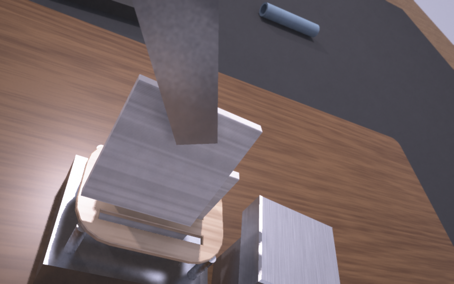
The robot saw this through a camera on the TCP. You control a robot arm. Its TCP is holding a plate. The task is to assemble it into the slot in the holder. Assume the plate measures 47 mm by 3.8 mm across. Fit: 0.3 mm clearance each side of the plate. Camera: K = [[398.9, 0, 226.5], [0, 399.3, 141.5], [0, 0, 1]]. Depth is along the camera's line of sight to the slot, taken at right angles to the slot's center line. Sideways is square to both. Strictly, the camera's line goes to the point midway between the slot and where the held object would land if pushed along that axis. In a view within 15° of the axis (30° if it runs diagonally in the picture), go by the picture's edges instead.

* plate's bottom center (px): (138, 208)
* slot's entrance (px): (154, 227)
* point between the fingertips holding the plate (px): (197, 129)
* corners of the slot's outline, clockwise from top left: (100, 209), (203, 236), (202, 244), (98, 218)
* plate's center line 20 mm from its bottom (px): (159, 176)
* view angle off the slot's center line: 36 degrees
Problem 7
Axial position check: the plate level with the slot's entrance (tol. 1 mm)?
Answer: no
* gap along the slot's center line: 9.9 mm
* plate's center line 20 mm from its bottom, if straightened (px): (157, 182)
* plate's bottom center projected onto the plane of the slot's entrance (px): (130, 220)
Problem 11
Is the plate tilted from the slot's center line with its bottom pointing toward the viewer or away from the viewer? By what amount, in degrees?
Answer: 9 degrees toward
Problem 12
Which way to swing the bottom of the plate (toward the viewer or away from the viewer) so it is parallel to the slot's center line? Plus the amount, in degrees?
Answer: 9 degrees away
